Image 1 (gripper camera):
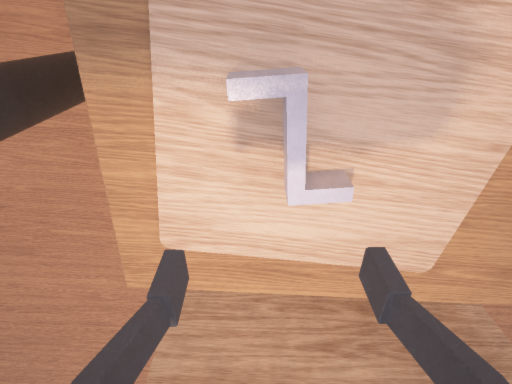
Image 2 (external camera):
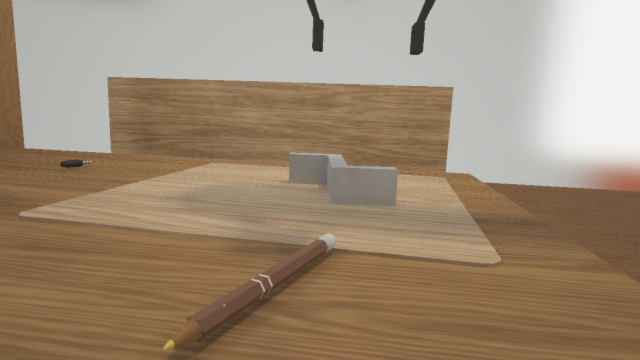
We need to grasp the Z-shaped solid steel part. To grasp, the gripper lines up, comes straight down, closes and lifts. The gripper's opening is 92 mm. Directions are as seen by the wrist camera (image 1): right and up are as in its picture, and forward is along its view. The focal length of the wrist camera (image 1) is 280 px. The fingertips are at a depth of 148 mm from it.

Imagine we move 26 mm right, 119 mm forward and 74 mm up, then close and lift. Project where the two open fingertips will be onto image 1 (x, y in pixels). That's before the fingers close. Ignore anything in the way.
(245, 153) and (342, 152)

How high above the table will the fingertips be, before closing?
6 mm

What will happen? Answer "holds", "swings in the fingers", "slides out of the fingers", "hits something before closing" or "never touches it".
holds

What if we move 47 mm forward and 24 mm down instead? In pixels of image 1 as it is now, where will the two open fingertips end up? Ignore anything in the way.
(204, 281) and (336, 280)

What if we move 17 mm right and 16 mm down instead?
(218, 295) and (393, 293)

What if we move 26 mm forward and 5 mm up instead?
(197, 245) and (345, 243)

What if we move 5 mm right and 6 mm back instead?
(194, 267) and (375, 265)

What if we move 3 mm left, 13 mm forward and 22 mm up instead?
(188, 219) and (348, 217)

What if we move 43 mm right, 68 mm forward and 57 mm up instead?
(264, 168) and (383, 166)

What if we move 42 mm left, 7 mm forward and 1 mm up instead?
(113, 259) and (280, 257)

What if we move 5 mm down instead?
(187, 274) and (361, 272)
